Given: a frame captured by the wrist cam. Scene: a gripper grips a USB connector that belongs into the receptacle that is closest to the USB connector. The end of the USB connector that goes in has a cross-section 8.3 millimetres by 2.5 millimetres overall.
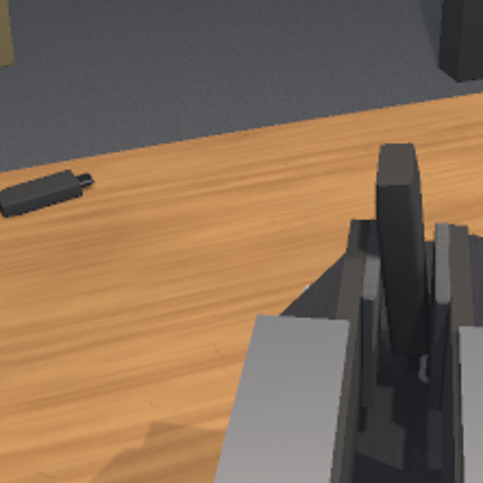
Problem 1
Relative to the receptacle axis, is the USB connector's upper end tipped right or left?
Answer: left

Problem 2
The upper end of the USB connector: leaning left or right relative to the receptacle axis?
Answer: left

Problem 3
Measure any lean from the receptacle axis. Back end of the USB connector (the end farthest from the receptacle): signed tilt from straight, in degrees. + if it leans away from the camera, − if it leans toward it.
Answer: -4°

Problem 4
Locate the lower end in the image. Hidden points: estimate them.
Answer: [414, 358]

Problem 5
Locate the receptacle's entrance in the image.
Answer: [433, 364]

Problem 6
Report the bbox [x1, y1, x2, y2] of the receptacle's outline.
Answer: [425, 350, 441, 380]

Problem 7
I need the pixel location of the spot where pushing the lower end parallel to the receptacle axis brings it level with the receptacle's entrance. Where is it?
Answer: [413, 363]

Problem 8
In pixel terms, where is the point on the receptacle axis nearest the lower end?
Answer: [434, 359]
